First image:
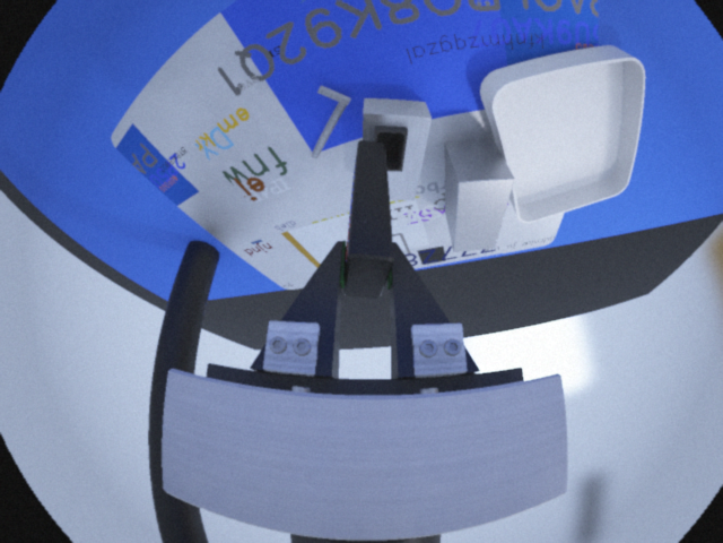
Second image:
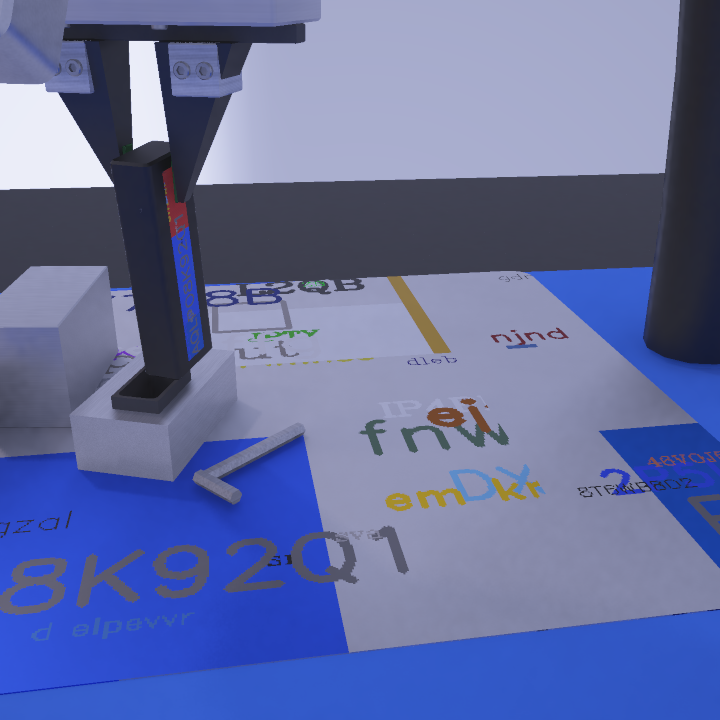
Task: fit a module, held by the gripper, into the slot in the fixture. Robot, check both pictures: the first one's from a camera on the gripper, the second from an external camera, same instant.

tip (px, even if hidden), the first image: (368, 161)
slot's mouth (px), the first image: (389, 151)
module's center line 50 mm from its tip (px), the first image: (367, 213)
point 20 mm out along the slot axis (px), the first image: (390, 170)
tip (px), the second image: (180, 361)
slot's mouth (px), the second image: (152, 381)
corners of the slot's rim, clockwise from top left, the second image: (116, 395), (148, 365), (185, 369), (155, 399)
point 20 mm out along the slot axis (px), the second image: (147, 338)
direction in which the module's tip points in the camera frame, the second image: [0.02, 0.87, 0.50]
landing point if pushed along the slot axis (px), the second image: (182, 384)
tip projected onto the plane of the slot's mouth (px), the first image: (368, 151)
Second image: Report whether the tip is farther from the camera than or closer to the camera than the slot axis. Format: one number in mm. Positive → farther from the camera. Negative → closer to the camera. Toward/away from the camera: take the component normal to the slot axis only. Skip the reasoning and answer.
-5.5
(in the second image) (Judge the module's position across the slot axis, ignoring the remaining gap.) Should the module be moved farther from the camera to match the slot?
Yes
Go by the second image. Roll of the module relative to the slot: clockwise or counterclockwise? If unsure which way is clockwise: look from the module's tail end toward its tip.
clockwise
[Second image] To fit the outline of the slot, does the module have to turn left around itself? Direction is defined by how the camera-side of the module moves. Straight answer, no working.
no
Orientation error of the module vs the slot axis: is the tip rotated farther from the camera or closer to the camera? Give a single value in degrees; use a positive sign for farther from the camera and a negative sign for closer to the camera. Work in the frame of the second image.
+5.4
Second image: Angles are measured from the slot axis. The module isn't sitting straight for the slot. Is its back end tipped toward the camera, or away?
Toward
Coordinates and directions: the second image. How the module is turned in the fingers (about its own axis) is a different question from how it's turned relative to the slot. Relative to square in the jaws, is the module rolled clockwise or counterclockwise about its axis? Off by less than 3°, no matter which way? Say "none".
clockwise
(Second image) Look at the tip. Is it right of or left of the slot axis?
right
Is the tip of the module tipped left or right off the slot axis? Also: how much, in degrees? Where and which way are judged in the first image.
left, 0.4°
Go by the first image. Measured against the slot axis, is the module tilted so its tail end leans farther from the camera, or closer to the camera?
closer
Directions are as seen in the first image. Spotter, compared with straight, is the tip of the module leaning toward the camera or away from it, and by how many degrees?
Away from the camera, 6.0°
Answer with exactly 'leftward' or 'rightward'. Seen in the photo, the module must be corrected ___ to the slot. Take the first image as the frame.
rightward
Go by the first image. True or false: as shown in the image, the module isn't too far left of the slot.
False
